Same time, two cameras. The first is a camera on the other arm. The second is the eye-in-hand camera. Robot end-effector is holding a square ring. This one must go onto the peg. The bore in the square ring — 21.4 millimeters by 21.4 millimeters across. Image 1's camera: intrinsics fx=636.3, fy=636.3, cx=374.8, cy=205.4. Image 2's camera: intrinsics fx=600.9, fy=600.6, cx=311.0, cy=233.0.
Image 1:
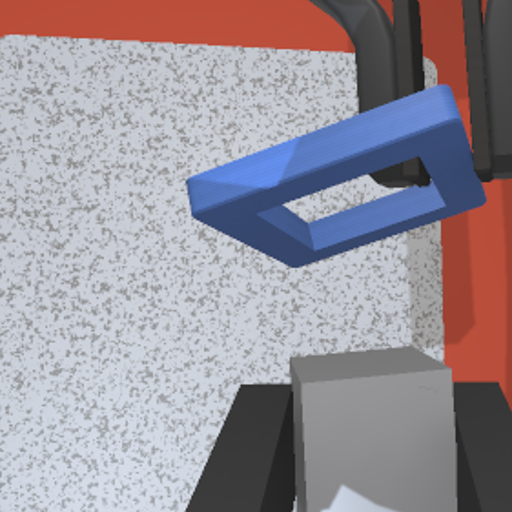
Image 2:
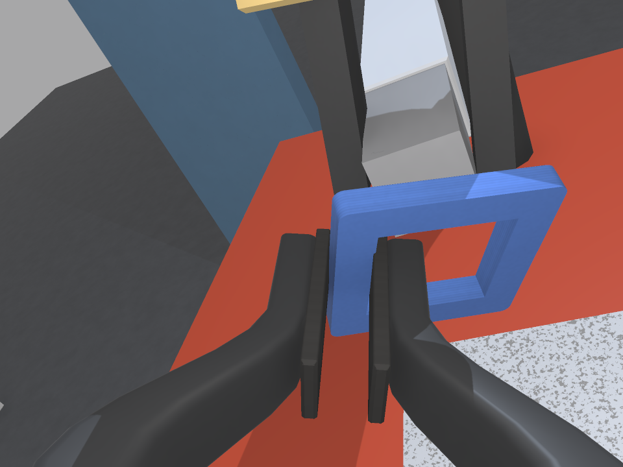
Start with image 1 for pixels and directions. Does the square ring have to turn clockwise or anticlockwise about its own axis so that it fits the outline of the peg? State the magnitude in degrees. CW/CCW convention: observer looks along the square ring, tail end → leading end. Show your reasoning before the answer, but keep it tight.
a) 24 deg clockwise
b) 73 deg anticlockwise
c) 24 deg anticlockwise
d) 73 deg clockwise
Across its leading end, its midline runs from [249, 248] to [477, 169]
Matched to the peg, that would run from [236, 233] to [472, 188]
So it's rolled about 24° clockwise
Answer: c
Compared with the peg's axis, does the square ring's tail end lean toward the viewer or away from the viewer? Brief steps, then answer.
If it were straight, the square ring would be seen about 93° from end-on
It's seen about 110° from end-on
Its tail end leans 110 - 93 = 17° away from the viewer, so its leading end points toward the viewer
Answer: Away
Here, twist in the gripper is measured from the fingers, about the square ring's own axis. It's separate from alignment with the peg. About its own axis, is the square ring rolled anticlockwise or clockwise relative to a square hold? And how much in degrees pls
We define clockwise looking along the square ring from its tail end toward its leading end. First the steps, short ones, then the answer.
Across its leading end, its midline runs from [249, 248] to [477, 169]
Square in the fingers, that would run from [247, 247] to [477, 170]
So it's rolled about 2° clockwise
Answer: Clockwise, 2 deg
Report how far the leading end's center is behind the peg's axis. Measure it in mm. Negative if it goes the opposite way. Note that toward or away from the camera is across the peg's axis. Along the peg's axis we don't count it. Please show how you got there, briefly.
Image 1: leading end at [359, 209], peg at [363, 362]
Image 2: leading end at [427, 247], peg at [425, 187]
Let g be the gap along the axis, d the offset away from image 1's camera, and s the offset to the right in image 1
s ≈ 0.6 mm
In image 1 it looks 20.3 mm out along the axis: 0.98 g + 0.18 d = 20.3
In image 2 it looks 9.8 mm out along the axis: 0.54 g + 0.84 d + 0.03 s = 9.8
Solving: g = 21.1 mm, d = -1.9 mm
Answer: -1.9
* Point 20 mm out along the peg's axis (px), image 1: [356, 217]
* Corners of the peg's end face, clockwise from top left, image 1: [289, 357], [412, 346], [451, 368], [301, 383]
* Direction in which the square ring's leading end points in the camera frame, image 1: [0.26, 0.90, -0.34]
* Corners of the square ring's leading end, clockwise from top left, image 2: [332, 190], [556, 162], [498, 289], [325, 315]
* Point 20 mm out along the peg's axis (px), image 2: [432, 251]
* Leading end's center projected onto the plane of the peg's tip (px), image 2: [421, 179]
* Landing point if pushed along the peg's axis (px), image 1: [368, 364]
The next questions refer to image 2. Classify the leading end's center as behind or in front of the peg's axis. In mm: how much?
In front, 1.9 mm
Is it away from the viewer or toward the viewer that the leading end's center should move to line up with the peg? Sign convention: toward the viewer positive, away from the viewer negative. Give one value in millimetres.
-1.9
